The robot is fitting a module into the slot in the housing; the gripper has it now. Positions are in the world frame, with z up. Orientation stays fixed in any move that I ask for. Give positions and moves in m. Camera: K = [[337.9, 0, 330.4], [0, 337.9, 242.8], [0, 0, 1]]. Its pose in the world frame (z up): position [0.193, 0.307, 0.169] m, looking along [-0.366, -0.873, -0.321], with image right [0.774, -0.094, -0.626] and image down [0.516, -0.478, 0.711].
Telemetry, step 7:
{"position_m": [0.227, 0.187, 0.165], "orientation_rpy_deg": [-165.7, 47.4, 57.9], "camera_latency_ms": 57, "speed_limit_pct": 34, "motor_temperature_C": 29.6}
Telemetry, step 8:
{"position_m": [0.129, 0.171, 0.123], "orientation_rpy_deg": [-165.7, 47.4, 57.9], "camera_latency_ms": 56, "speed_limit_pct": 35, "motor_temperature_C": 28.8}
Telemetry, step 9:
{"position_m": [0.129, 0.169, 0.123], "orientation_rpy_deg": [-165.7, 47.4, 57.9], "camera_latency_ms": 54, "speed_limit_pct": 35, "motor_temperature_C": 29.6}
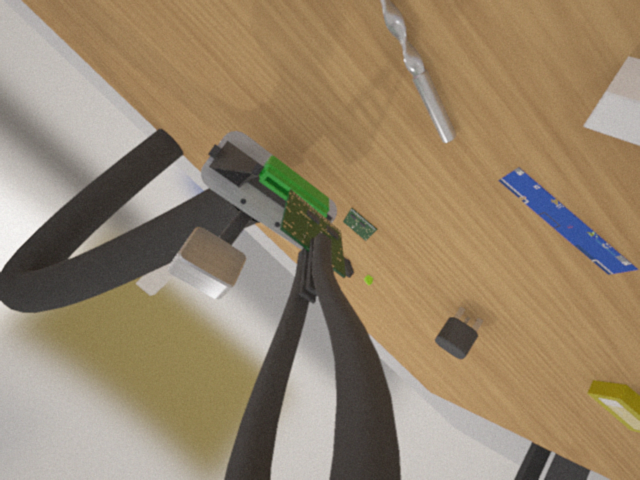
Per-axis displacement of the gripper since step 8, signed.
[0.000, -0.002, 0.000]

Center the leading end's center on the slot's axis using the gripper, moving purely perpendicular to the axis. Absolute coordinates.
[0.118, 0.172, 0.131]
